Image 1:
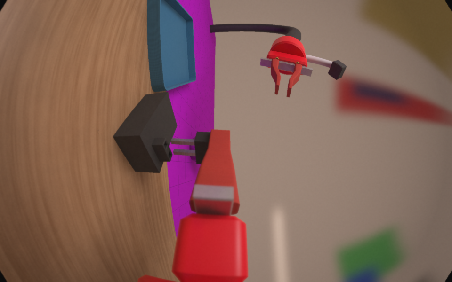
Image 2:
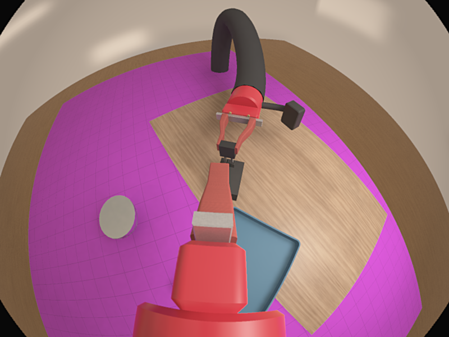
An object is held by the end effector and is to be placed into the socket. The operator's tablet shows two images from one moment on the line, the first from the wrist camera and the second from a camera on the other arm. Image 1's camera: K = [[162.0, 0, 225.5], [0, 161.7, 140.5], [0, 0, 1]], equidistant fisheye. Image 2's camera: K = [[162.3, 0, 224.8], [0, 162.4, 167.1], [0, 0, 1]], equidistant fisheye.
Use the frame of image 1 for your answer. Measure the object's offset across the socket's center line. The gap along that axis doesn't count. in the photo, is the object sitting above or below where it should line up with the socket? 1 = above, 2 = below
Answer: 1
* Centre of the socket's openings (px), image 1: (168, 150)
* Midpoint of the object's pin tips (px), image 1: (172, 146)
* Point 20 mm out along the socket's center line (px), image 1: (190, 149)
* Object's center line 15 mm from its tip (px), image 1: (189, 147)
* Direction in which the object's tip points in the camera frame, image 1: [-1.00, -0.05, -0.02]
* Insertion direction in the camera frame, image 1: [-1.00, 0.02, 0.05]
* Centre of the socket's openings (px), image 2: (229, 161)
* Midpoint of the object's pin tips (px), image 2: (228, 162)
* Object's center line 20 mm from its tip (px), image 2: (228, 155)
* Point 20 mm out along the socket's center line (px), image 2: (229, 154)
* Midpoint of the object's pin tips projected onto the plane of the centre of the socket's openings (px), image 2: (228, 163)
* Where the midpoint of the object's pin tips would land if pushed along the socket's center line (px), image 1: (169, 146)
